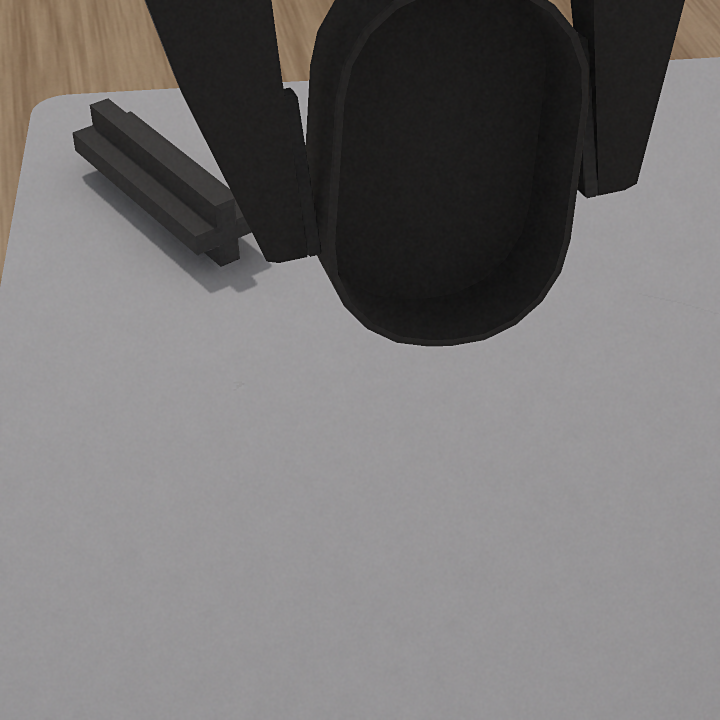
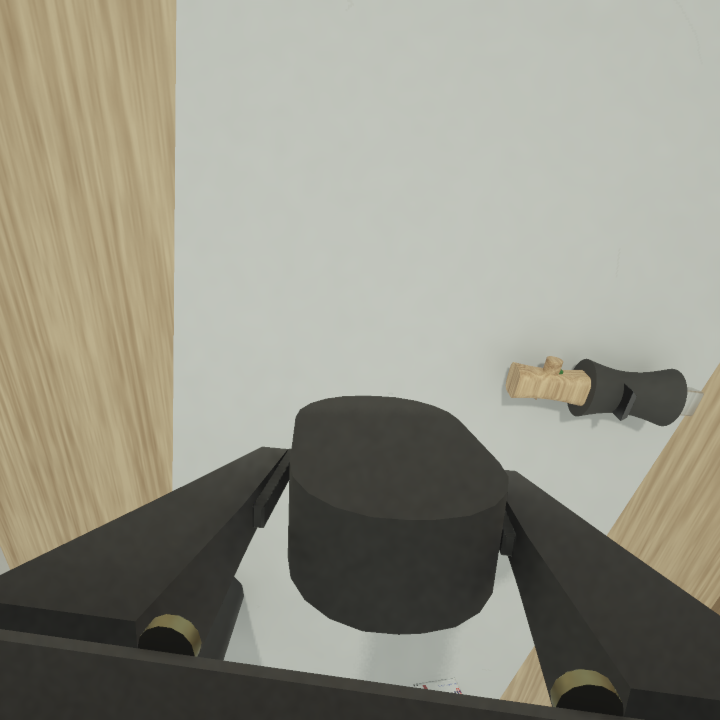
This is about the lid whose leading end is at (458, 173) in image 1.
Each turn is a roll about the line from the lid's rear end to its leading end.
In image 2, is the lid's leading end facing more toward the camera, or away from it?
away

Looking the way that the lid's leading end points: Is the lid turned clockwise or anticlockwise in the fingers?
anticlockwise

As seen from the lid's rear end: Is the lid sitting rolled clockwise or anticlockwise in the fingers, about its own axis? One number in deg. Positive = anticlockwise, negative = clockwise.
11.7
